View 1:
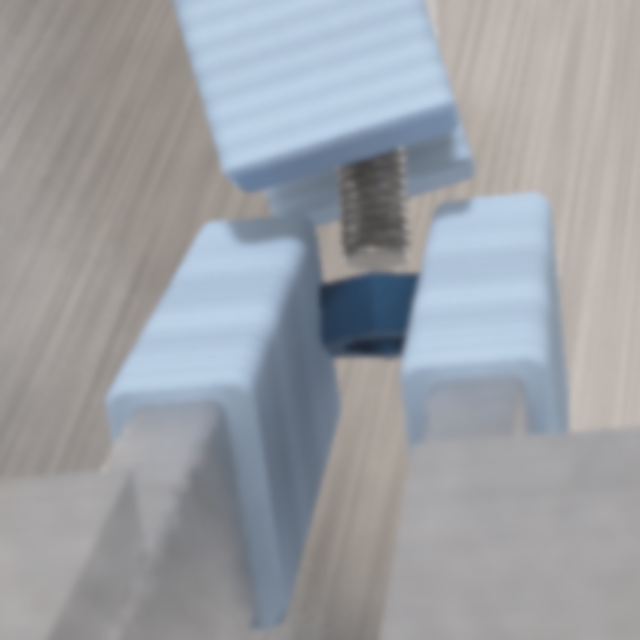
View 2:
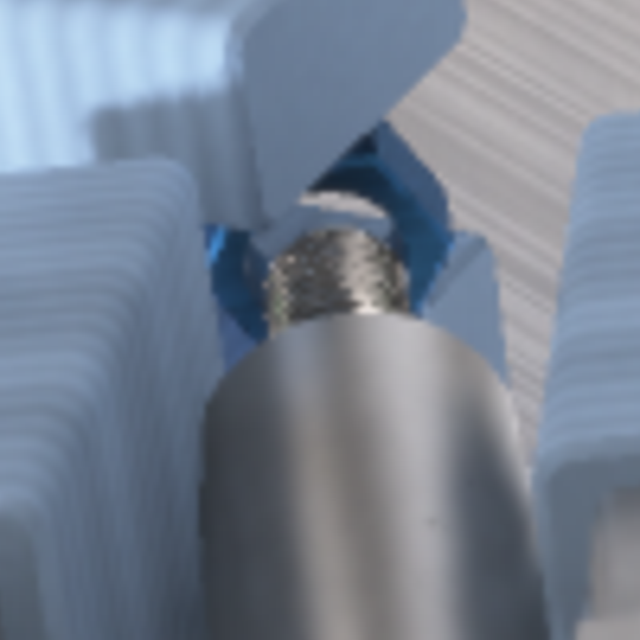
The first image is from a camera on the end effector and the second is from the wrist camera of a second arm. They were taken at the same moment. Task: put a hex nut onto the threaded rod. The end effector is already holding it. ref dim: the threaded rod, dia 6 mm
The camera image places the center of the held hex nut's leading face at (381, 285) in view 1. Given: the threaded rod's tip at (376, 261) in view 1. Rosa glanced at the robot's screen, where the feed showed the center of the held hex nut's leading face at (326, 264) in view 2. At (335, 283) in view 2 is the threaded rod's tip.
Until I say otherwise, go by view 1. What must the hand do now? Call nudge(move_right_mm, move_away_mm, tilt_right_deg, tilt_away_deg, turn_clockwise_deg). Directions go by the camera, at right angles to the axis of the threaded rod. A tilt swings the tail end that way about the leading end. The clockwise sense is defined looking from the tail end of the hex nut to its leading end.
nudge(-0.2, 0.3, 0, 0, 0)
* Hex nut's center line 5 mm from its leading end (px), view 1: (384, 344)
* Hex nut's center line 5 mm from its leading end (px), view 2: (318, 206)
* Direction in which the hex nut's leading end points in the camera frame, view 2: [0.13, 0.50, -0.86]
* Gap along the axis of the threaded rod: 2.2 mm
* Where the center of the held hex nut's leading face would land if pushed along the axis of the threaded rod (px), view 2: (329, 290)
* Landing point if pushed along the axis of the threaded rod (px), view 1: (379, 259)

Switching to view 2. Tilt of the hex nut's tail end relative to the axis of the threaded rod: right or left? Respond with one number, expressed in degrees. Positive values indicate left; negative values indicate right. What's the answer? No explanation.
0

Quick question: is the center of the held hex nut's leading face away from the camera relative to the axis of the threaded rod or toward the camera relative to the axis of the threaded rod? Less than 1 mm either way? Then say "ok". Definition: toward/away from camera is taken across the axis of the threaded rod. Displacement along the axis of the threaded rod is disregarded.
ok

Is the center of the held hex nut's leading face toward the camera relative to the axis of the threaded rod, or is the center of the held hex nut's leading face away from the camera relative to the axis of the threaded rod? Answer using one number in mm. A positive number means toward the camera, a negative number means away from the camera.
-0.3
